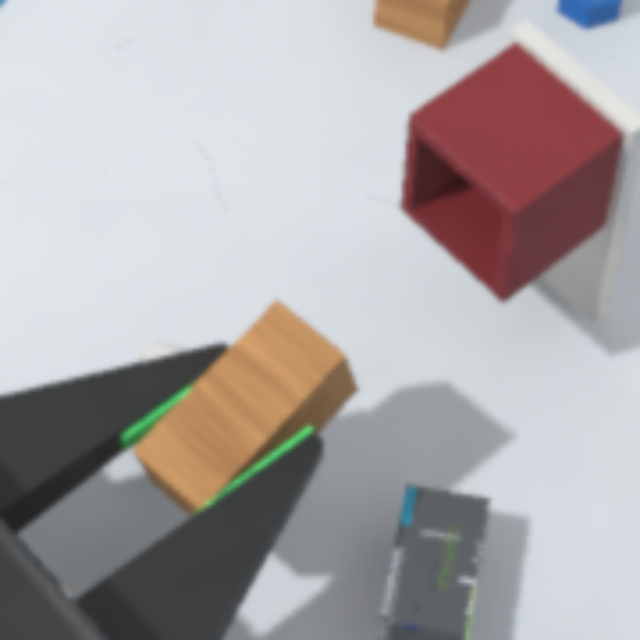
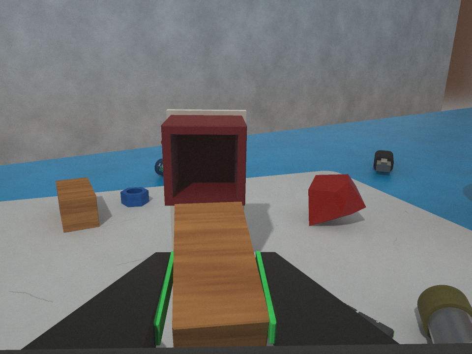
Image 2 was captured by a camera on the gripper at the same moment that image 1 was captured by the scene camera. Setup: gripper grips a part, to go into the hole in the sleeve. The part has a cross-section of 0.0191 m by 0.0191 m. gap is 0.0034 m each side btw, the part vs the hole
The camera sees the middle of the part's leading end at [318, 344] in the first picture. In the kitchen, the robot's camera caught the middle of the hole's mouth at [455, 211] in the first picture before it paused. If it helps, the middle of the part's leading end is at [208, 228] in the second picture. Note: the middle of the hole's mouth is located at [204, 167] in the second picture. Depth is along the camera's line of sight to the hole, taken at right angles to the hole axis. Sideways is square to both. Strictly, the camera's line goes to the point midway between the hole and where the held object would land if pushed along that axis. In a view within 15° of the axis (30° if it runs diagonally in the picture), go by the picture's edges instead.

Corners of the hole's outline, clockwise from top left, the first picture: [417, 135], [503, 212], [492, 285], [410, 209]
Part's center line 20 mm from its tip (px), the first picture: [250, 417]
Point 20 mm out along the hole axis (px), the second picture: [202, 182]
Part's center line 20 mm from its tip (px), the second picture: [213, 278]
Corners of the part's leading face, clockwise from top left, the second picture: [174, 203], [241, 201], [238, 250], [177, 253]
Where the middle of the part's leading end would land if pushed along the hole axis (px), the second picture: [210, 187]
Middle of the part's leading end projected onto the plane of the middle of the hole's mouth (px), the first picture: [459, 241]
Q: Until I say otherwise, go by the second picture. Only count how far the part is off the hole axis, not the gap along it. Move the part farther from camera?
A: No
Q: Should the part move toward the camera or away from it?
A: toward
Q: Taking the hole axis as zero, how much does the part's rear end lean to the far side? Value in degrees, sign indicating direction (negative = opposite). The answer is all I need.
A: 14
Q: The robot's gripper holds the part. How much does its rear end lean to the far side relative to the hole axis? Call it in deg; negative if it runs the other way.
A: 14
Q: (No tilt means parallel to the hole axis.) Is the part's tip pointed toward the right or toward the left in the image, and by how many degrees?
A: Toward the left, 6°
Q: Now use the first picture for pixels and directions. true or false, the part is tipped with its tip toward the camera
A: true
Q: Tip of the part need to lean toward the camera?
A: No
